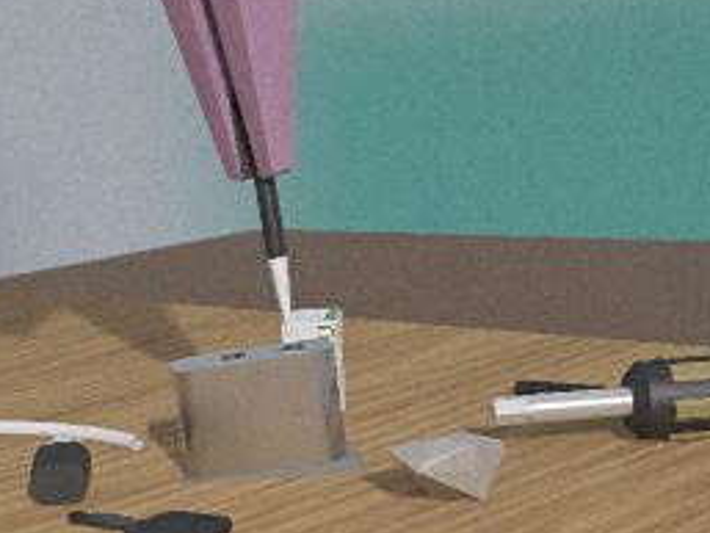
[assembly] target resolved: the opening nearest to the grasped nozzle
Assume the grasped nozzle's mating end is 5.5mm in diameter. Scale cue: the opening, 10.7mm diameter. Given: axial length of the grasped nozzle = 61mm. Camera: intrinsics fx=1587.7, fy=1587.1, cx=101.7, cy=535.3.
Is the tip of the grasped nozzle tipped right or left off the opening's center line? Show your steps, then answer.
Tip at [291, 342]
30 mm back along its center line: [275, 244]
If it were straight, that would be at [278, 244]
The difference has a component of 3.1 px left
At about 3.38 px/mm, that's 3.1 / 3.38 = 0.9 mm
Its back end leans asin(0.9 / 30) = 2° that way, so its tip points right
Final answer: Right
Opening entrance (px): [293, 347]
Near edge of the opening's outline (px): [294, 350]
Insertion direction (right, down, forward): [0.16, 0.95, 0.28]
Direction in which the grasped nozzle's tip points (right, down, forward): [0.19, 0.95, 0.26]
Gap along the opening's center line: 1.4 mm
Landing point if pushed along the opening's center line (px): [292, 347]
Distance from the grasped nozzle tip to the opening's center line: 0.7 mm
